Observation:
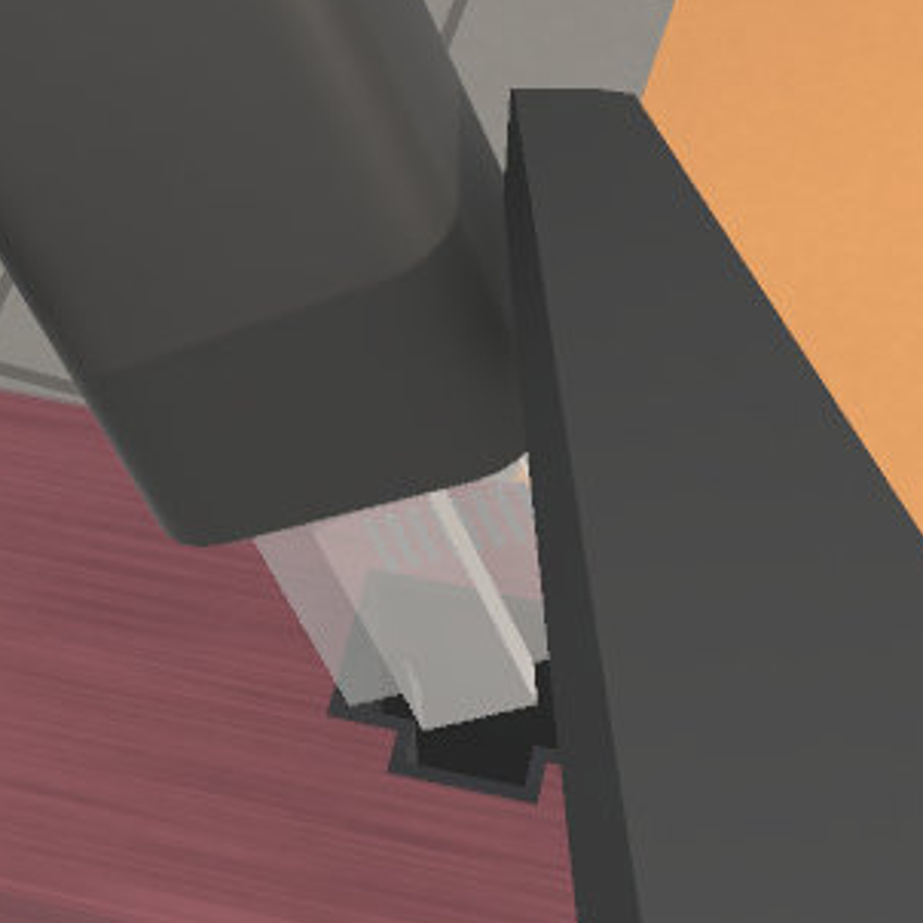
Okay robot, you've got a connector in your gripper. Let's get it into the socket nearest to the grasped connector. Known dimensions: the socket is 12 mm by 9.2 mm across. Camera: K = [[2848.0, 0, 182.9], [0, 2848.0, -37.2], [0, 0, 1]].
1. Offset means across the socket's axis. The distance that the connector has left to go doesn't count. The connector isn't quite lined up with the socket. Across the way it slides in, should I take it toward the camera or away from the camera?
away
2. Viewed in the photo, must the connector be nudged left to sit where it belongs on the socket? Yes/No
No
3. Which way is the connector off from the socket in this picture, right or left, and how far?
Left, 0.7 mm
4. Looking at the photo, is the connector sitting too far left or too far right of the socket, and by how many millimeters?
Too far left, 0.7 mm
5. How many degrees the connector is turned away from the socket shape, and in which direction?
15° counterclockwise
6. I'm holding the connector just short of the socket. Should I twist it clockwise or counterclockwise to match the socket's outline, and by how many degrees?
Clockwise, 15 degrees.
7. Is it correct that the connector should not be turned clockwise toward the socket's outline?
No
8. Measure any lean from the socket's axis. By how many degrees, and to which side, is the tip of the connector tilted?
20° to the right
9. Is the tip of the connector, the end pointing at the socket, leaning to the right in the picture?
Yes
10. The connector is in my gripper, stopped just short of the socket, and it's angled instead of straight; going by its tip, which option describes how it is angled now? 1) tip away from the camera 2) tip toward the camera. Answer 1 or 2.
2
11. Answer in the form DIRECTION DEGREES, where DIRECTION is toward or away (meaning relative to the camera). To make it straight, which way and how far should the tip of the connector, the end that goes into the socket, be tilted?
away 4
